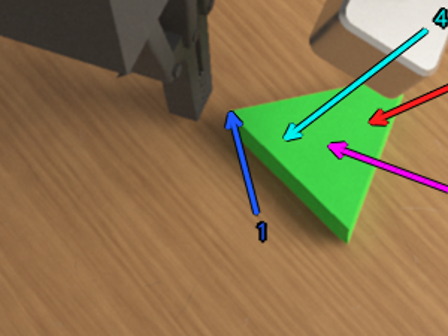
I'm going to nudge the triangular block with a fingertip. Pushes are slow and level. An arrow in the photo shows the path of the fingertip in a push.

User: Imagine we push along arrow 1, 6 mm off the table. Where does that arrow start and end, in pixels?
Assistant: From (256, 212) to (230, 114)

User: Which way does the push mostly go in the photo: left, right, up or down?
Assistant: up

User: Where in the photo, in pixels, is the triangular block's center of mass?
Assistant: (327, 145)

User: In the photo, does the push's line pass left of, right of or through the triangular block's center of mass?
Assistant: Left of it

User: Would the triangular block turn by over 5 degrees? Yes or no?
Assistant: Yes
